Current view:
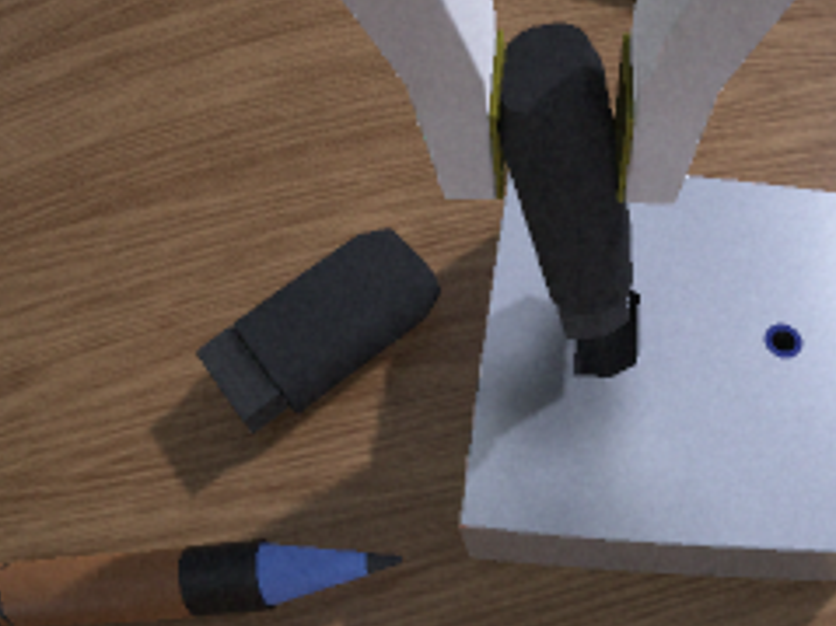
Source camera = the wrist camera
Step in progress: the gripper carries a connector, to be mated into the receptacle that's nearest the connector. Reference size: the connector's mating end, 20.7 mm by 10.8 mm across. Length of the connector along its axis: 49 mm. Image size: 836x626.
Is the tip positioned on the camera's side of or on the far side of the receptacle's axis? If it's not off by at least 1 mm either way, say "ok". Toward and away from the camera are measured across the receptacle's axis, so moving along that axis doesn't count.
Far side
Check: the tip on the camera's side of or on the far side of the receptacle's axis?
Far side
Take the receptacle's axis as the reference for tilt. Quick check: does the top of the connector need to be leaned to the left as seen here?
No.
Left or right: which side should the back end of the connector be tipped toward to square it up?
Right
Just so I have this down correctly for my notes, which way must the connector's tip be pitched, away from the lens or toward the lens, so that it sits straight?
Away
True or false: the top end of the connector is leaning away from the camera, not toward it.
True
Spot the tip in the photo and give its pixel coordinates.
(598, 289)
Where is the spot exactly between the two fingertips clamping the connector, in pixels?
(560, 156)
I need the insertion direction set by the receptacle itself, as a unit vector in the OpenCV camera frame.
[0.00, 0.42, 0.91]
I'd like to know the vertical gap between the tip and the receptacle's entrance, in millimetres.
8.1 mm
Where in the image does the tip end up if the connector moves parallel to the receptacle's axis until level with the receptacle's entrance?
(595, 313)
